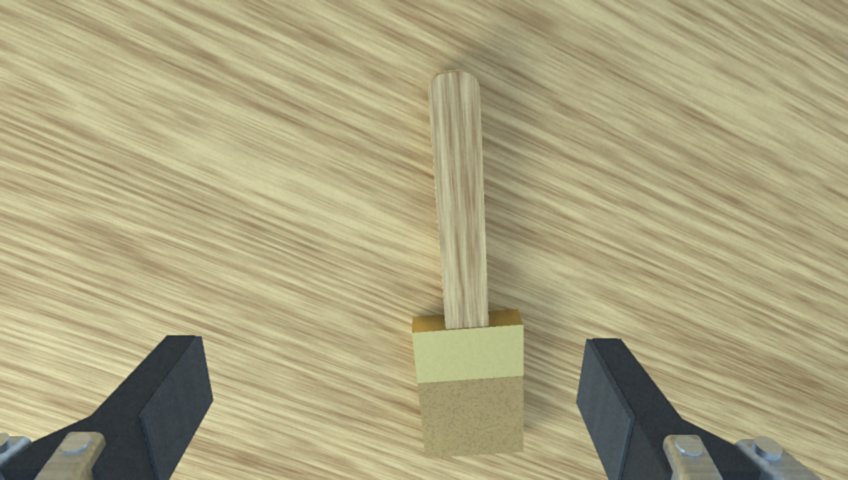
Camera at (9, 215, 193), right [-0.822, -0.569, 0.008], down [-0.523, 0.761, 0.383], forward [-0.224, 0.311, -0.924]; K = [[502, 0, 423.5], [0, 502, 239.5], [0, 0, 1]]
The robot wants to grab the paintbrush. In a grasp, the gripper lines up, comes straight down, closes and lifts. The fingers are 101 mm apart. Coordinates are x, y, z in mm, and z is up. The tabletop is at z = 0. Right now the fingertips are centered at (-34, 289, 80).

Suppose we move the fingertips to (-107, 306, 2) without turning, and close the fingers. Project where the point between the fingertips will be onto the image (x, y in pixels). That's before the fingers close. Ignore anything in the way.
(516, 362)

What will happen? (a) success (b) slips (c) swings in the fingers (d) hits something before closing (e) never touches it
a

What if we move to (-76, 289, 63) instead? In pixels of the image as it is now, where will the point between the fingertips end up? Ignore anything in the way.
(507, 397)

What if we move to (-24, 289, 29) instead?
(380, 269)
